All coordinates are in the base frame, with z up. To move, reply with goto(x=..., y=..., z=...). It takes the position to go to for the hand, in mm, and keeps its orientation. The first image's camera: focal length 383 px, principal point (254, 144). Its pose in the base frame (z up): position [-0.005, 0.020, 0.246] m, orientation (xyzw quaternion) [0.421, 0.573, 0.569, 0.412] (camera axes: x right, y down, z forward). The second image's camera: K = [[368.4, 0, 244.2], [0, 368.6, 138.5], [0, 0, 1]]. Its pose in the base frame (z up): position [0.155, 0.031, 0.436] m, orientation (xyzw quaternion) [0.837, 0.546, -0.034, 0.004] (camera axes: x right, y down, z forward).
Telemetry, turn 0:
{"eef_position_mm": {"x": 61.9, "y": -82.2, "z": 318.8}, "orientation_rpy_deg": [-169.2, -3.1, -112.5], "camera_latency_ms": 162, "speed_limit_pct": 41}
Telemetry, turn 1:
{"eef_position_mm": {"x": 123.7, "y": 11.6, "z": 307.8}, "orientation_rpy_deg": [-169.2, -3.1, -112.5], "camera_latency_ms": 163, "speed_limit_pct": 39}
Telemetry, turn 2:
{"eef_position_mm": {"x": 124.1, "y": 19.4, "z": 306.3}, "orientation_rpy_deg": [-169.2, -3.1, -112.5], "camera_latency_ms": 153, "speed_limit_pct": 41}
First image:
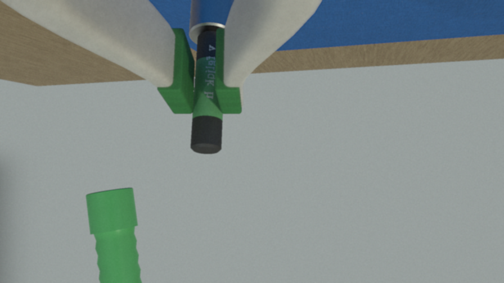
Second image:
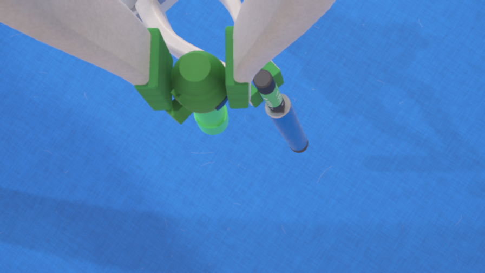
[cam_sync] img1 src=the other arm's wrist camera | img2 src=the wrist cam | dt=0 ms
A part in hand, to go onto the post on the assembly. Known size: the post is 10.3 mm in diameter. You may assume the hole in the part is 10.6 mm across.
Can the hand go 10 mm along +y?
goto(x=124.1, y=29.4, z=306.3)
